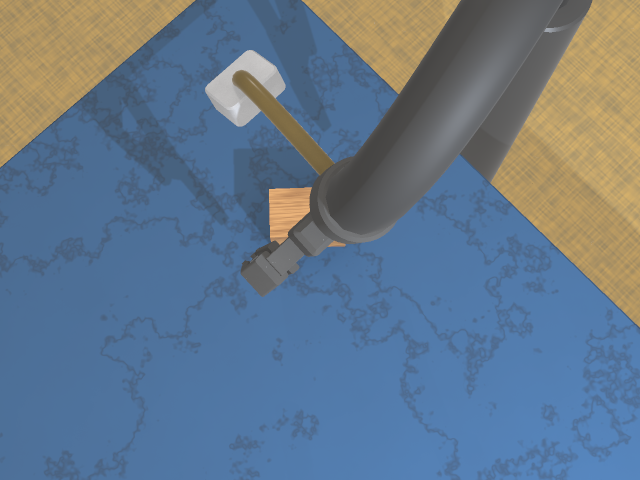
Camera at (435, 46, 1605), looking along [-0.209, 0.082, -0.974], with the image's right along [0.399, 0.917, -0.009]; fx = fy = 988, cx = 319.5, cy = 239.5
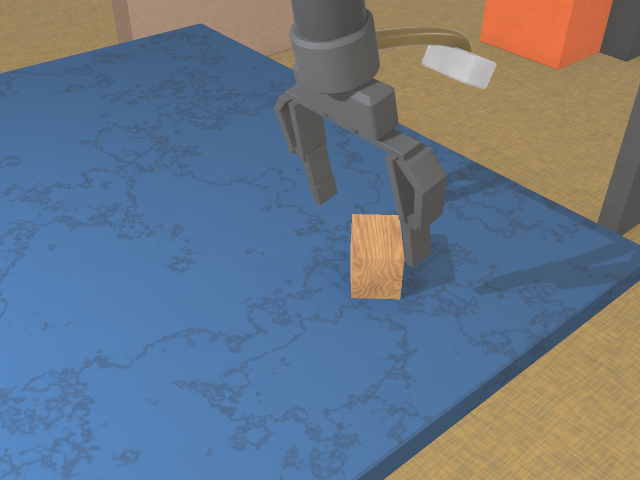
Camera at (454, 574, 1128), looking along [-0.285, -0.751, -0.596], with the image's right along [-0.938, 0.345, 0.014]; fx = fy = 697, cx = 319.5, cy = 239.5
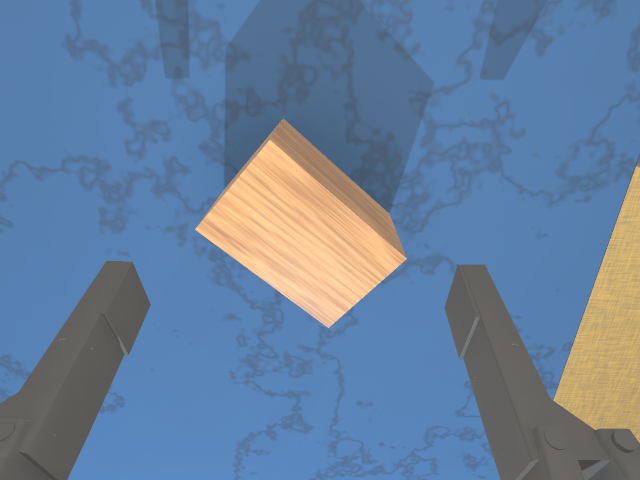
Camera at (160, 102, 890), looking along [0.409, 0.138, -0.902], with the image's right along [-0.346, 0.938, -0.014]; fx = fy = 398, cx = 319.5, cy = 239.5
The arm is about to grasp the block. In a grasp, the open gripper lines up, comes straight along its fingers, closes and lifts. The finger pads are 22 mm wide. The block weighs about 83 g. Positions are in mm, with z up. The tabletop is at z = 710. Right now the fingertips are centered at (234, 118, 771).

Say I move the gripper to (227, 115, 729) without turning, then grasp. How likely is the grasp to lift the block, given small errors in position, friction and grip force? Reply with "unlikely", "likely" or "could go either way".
likely
